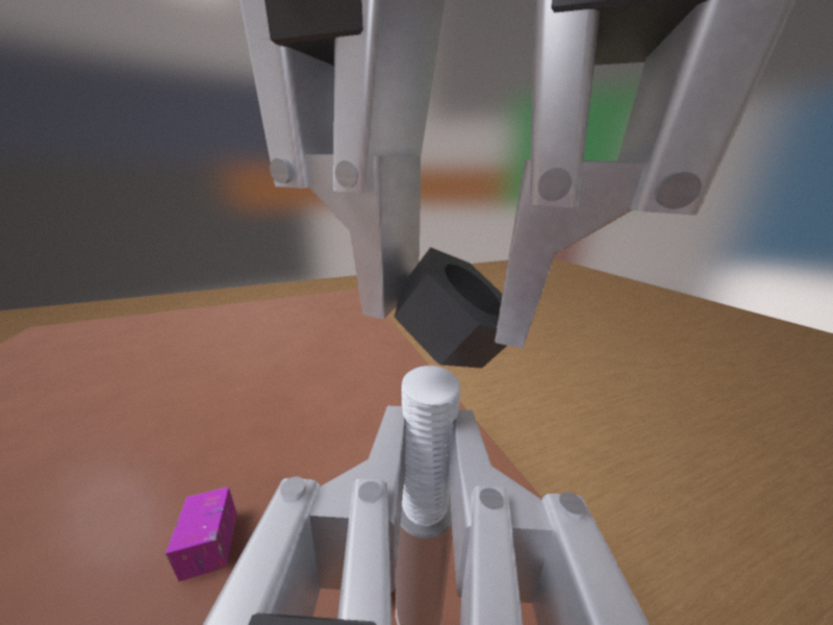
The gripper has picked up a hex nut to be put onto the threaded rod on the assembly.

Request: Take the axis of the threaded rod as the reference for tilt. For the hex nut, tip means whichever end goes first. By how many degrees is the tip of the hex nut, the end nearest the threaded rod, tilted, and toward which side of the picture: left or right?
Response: 33° to the left
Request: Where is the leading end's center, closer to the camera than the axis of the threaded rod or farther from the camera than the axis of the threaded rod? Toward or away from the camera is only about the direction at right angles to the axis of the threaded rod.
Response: farther
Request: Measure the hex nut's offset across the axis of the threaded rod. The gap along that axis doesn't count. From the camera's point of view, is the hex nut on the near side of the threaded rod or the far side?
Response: The far side.
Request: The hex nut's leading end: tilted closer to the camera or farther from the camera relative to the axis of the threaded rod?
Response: farther
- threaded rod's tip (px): (431, 382)
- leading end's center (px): (439, 326)
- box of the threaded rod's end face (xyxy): [404, 366, 458, 401]
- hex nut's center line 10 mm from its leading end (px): (464, 299)
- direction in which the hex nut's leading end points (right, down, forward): [-0.55, 0.67, 0.50]
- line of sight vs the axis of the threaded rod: 50 degrees
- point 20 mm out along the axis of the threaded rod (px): (434, 316)
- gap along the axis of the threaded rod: 15 mm
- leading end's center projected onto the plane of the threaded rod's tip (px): (436, 372)
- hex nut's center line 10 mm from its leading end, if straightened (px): (441, 290)
